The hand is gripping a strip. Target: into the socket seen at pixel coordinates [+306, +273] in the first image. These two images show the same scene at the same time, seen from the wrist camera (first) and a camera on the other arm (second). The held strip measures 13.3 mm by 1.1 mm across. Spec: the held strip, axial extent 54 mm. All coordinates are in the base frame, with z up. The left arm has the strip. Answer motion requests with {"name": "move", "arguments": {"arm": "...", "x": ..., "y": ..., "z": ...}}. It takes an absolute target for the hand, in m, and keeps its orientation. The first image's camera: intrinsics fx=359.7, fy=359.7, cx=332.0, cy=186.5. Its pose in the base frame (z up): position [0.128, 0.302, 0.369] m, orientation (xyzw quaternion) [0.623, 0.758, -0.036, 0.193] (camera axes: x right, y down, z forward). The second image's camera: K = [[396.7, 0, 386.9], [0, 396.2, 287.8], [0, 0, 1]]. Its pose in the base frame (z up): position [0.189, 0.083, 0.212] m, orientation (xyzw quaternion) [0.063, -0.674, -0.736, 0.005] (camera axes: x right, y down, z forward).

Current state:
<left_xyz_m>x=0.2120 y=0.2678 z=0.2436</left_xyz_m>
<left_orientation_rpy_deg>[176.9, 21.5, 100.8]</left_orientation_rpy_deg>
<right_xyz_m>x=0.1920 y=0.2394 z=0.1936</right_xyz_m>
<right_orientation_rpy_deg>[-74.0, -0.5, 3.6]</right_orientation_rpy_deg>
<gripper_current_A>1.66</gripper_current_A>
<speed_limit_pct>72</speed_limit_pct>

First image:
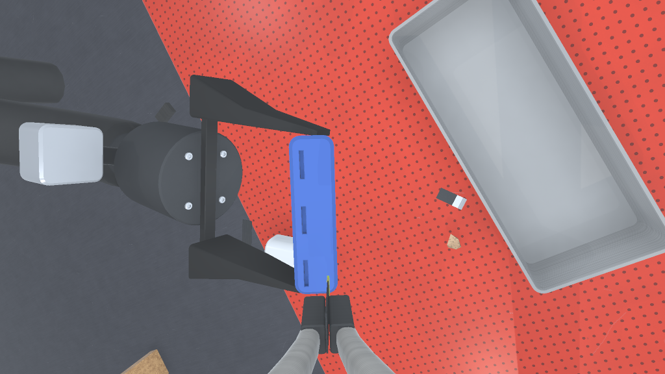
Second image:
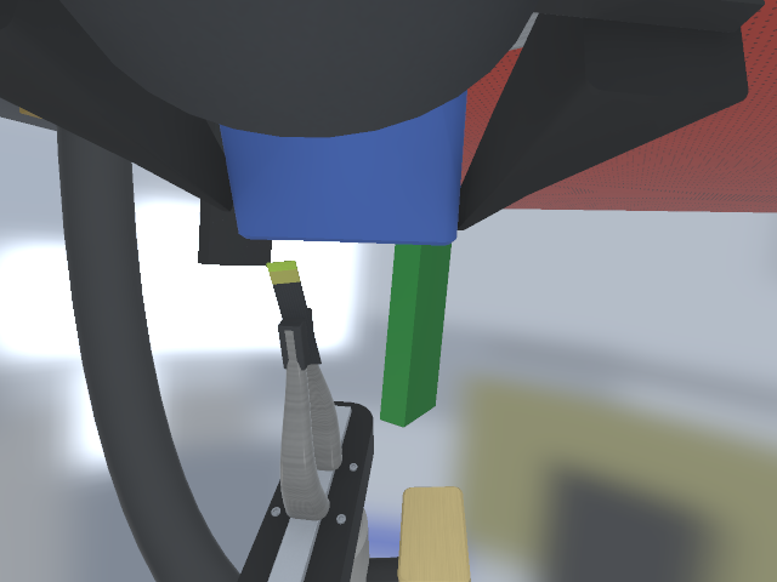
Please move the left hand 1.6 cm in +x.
{"name": "move", "arguments": {"arm": "left", "x": 0.2280, "y": 0.2678, "z": 0.2436}}
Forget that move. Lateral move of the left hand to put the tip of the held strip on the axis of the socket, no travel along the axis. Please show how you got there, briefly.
Now at x=0.2120 y=0.2678 z=0.2436
Move by x=-0.0003 y=-0.0110 z=0.0041
x: 0.2120 - 0.0003 = 0.2117
y: 0.2678 - 0.0110 = 0.2568
z: 0.2436 + 0.0041 = 0.2477
Answer: {"name": "move", "arguments": {"arm": "left", "x": 0.2117, "y": 0.2568, "z": 0.2477}}
